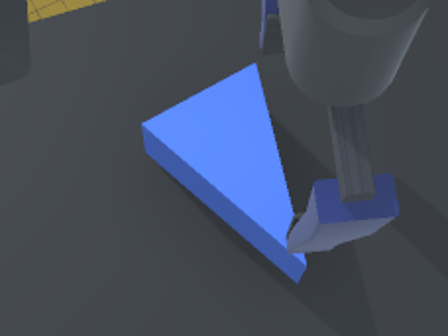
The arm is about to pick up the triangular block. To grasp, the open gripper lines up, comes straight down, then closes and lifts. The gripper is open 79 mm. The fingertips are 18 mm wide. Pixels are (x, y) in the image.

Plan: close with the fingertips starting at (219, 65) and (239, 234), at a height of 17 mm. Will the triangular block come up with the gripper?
No
